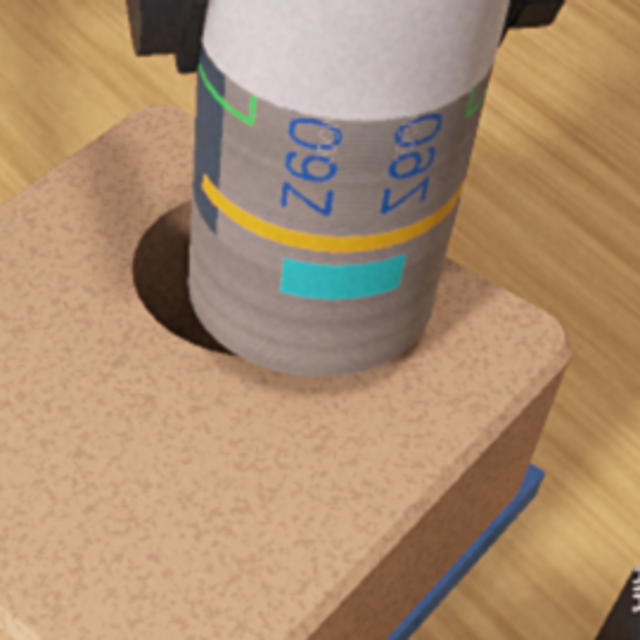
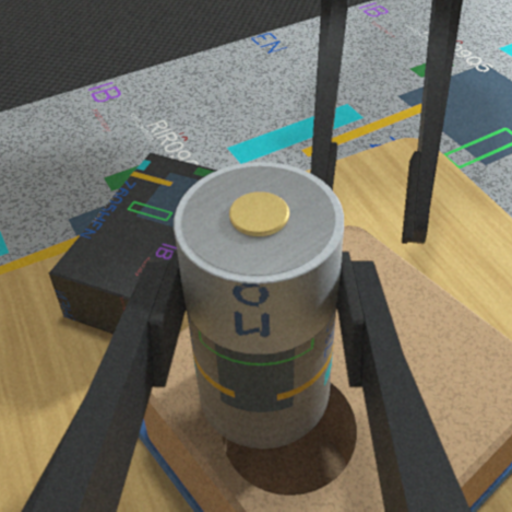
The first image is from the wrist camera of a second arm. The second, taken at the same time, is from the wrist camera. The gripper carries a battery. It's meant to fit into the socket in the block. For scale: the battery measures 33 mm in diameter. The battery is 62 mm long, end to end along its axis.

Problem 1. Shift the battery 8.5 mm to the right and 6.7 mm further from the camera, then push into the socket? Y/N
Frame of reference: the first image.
No. That move goes the wrong way. Move the battery 8.5 mm to the left and 6.7 mm further from the camera. Then slide it straight in.
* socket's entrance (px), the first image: (250, 269)
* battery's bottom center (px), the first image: (311, 288)
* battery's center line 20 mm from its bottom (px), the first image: (328, 166)
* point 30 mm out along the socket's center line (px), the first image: (267, 84)
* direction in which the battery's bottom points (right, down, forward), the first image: [-0.02, 0.56, 0.83]
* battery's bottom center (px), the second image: (264, 386)
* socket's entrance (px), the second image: (289, 427)
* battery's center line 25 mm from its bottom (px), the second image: (262, 327)
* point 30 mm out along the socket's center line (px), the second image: (290, 357)
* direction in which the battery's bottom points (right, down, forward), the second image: [0.00, 0.74, 0.67]
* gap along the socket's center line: 4.1 mm
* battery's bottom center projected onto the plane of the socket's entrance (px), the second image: (264, 395)
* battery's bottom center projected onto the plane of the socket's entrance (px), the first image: (307, 309)

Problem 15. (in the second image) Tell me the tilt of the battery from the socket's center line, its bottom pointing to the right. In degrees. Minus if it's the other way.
0

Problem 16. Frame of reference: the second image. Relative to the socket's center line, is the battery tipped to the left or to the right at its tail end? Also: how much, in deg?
0 degrees
